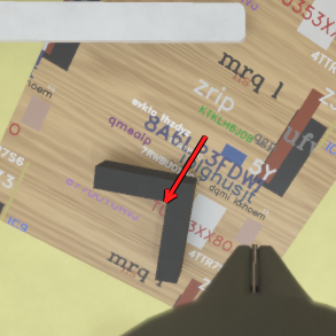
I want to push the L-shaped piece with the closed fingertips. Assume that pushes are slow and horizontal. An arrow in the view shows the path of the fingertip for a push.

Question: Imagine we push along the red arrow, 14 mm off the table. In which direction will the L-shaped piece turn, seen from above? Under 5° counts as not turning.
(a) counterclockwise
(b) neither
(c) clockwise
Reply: b
